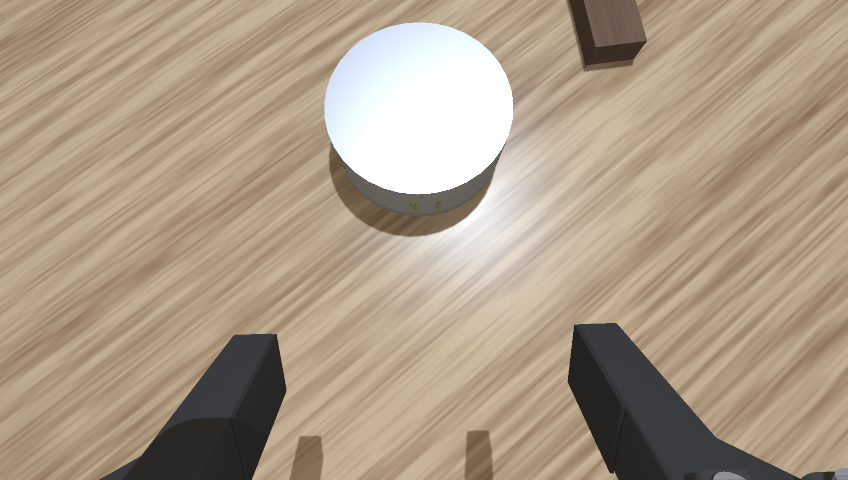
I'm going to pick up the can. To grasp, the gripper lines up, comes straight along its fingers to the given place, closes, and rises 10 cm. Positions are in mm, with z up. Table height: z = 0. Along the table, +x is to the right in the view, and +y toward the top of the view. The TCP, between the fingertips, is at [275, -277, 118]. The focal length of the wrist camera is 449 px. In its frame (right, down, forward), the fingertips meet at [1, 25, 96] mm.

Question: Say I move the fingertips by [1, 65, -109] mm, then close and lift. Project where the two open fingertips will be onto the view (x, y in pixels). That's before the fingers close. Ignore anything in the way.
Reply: [364, 213] and [492, 210]

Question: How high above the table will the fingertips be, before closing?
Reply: 9 mm

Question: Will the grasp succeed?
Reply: No.

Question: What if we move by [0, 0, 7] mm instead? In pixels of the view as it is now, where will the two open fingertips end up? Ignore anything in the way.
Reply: [270, 364] and [581, 354]

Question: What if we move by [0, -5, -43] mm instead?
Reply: [324, 372] and [527, 366]

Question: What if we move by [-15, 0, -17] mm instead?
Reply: [246, 360] and [491, 353]

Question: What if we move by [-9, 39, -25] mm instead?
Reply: [288, 218] and [503, 212]
